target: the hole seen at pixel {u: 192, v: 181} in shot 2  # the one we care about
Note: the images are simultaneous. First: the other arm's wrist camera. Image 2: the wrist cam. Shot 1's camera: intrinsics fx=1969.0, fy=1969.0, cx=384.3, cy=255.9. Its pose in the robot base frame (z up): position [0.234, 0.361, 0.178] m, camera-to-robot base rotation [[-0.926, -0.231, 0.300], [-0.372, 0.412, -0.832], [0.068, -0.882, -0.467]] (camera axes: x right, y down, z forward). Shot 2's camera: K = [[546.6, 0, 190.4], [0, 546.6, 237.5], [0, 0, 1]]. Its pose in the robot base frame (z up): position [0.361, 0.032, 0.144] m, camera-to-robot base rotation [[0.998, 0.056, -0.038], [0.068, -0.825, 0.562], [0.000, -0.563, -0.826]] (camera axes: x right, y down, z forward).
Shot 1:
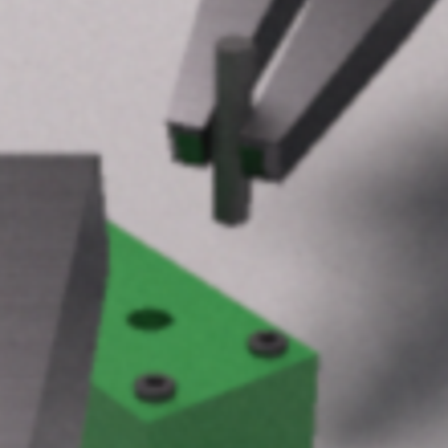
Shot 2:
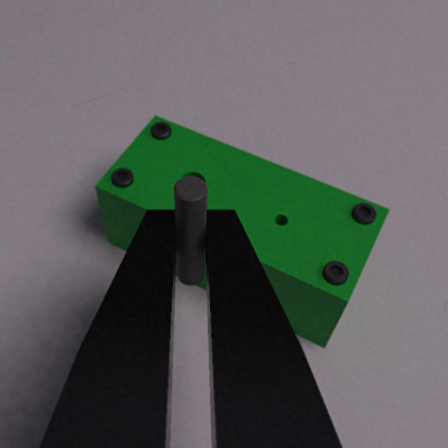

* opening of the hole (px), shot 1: (150, 319)
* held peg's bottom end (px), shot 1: (231, 218)
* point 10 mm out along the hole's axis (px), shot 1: (151, 261)
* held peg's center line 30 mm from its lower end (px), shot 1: (234, 51)
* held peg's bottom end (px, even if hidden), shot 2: (191, 275)
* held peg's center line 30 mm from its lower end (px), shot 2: (190, 192)
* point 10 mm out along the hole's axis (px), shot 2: (192, 156)
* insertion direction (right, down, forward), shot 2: [0.00, 0.56, 0.83]
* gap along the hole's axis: 2.7 mm
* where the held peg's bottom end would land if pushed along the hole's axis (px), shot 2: (190, 280)
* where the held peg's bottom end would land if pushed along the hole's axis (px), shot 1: (230, 233)
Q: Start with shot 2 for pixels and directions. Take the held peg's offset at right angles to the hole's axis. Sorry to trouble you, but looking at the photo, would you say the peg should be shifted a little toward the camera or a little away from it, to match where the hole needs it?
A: away
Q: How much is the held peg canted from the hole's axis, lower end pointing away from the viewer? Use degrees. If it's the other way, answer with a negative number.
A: -2
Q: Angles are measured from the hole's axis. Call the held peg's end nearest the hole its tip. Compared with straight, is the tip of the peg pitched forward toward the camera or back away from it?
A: The tip is pitched forward toward the camera.
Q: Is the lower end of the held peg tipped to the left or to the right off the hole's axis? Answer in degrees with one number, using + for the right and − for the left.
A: 0
